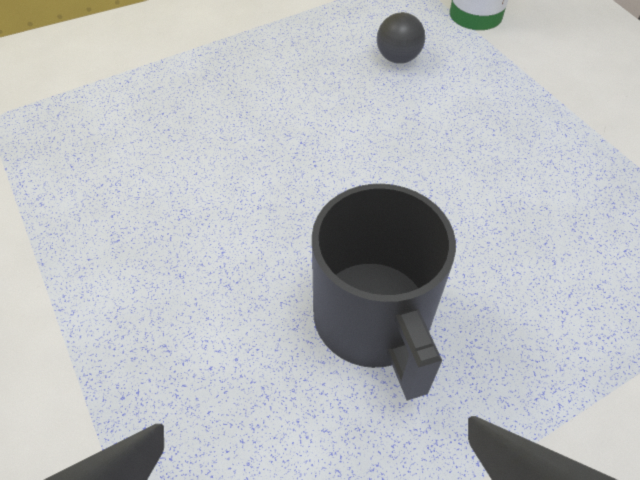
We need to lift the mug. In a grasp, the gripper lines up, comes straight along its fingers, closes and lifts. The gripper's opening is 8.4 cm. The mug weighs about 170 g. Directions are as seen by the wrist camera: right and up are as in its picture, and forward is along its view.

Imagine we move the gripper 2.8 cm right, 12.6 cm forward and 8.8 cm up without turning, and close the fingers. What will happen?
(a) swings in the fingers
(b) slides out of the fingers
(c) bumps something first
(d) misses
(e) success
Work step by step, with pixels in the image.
Open fingertips: (289, 171) and (458, 168)
Their height above the table: 9.8 cm
Way in: clear.
Between the pads: nothing. They close 3.2 cm to the side of it.
Answer: d

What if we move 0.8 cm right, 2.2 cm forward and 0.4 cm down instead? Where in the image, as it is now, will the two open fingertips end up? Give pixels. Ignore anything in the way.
(207, 425) and (474, 418)

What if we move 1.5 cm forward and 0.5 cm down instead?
(178, 436) and (454, 429)
